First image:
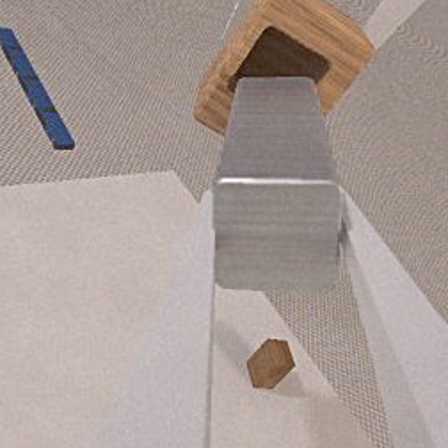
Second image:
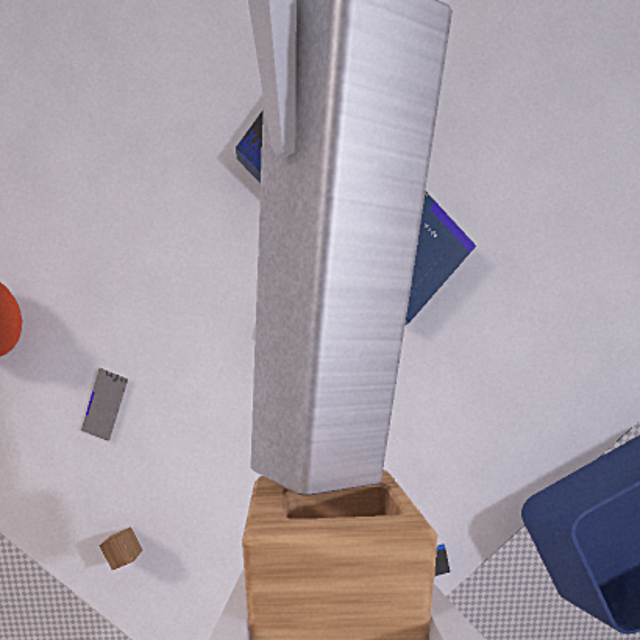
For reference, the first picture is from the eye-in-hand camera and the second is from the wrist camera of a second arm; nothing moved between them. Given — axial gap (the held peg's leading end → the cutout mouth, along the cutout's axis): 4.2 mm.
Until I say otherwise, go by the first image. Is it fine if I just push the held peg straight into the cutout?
Not yet. Tilt the held peg's rear end 2° right and 6° to the far side, pivoting on its tip. Twist it 33° clockwise, as seen from its rear end. Move the held peg 4.1 mm right and 14.3 mm to the near side. Then push it straight in.
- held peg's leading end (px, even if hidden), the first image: [275, 114]
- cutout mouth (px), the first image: [278, 77]
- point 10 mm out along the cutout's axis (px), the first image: [280, 85]
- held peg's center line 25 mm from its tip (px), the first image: [275, 133]
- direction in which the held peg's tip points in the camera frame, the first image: [0.13, -0.37, 0.92]
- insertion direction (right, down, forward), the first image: [0.06, -0.46, 0.89]
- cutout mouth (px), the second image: [339, 499]
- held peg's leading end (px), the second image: [314, 476]
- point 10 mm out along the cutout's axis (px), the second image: [339, 466]
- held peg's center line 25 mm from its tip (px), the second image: [321, 395]
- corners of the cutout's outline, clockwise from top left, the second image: [285, 487], [384, 483], [405, 513], [286, 518]
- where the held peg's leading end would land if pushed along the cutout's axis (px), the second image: [314, 488]
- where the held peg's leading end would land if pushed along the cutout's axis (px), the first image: [274, 110]

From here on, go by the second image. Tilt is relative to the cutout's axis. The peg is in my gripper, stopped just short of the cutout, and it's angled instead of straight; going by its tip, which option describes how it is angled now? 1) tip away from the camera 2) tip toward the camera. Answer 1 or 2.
1

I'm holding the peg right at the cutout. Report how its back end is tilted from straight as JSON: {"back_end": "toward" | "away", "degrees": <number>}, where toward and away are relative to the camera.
{"back_end": "toward", "degrees": 2}
